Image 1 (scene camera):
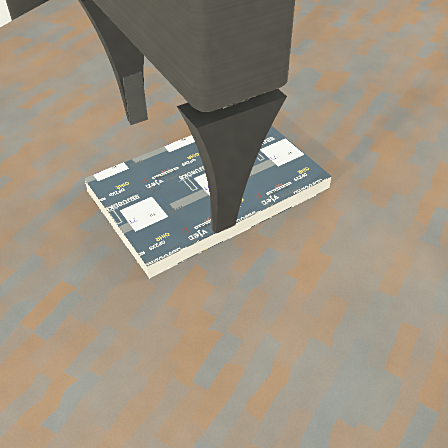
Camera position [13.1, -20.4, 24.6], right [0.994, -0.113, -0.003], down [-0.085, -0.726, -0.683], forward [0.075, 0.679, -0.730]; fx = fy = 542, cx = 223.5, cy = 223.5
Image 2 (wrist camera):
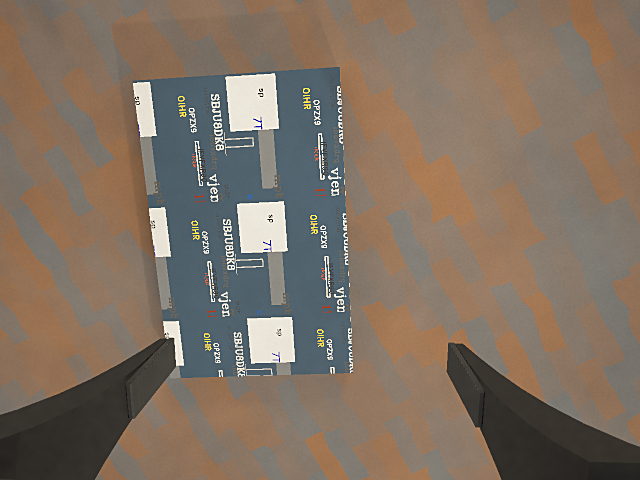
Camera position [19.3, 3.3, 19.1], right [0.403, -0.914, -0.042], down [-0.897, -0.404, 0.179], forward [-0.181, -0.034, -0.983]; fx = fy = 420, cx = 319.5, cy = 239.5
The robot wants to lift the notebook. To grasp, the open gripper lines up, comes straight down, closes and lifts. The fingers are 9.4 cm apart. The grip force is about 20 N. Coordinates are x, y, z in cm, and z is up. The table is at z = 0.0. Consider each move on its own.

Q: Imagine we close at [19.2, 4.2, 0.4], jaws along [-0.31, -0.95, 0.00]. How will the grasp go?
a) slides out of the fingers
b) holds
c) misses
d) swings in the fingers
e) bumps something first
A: e

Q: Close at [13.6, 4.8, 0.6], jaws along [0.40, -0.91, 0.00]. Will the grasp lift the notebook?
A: Yes.

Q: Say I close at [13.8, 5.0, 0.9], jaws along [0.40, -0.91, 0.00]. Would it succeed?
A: Yes

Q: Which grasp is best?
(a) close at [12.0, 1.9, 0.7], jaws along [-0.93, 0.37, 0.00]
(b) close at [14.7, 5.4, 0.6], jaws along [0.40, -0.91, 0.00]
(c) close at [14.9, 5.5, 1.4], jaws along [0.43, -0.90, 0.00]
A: (b)

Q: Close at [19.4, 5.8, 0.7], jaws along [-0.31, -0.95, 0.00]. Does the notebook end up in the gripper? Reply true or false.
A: false

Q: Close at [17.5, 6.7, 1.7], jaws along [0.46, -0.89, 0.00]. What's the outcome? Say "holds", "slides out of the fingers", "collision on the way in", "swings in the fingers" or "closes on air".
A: closes on air

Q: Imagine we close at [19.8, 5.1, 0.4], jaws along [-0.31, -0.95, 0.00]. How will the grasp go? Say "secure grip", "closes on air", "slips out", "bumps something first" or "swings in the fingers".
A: slips out

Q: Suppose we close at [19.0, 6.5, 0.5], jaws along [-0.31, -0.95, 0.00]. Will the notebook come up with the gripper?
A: No

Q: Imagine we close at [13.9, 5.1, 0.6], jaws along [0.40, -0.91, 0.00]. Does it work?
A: Yes

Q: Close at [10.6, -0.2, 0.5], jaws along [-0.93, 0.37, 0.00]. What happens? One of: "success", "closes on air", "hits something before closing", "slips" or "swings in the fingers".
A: slips

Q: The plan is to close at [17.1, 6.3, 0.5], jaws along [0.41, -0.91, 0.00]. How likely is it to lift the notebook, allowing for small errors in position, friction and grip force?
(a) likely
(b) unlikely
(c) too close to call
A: c
